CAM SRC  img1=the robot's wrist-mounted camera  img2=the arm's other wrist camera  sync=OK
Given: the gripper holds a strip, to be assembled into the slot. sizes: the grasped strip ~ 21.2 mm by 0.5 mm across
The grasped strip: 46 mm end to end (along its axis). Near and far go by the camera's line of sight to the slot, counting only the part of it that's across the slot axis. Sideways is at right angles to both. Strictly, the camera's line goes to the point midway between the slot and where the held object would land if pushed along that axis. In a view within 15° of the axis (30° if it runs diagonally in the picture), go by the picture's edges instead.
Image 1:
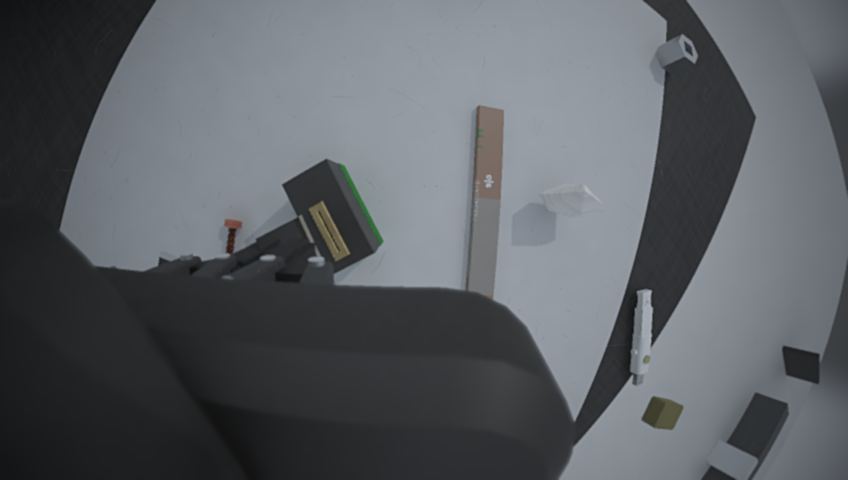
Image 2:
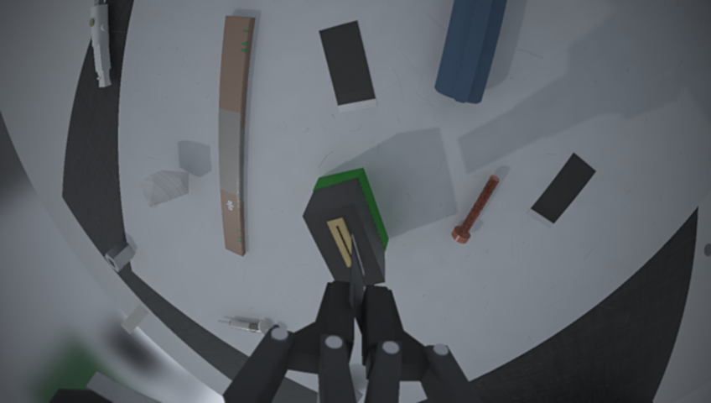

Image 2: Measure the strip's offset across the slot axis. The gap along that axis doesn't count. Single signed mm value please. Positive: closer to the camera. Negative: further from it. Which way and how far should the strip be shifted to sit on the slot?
-1
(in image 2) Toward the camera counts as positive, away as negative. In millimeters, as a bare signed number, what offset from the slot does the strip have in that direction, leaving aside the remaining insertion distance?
1
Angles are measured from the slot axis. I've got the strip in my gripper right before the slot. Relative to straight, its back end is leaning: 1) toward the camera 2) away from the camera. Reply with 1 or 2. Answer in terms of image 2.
1
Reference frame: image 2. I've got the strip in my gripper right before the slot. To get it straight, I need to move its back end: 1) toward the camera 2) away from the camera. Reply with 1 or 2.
2
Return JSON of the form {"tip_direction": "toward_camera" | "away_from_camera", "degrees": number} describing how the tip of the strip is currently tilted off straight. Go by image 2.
{"tip_direction": "away_from_camera", "degrees": 7}
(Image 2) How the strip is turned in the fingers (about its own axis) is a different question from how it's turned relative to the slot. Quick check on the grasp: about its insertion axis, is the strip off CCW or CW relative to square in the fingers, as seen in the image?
CCW
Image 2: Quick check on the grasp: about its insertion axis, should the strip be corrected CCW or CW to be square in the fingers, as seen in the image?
CW
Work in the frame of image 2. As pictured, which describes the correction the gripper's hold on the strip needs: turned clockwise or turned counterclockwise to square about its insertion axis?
It needs to be turned clockwise.
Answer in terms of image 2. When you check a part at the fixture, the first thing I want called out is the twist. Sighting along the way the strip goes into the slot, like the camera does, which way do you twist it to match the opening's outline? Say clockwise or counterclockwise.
counterclockwise
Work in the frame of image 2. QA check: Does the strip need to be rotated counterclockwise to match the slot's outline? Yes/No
Yes
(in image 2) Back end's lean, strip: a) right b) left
a
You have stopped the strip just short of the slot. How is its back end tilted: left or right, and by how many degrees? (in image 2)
Right, 3°
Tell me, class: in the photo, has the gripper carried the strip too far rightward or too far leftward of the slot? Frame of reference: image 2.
It has carried it too far rightward.
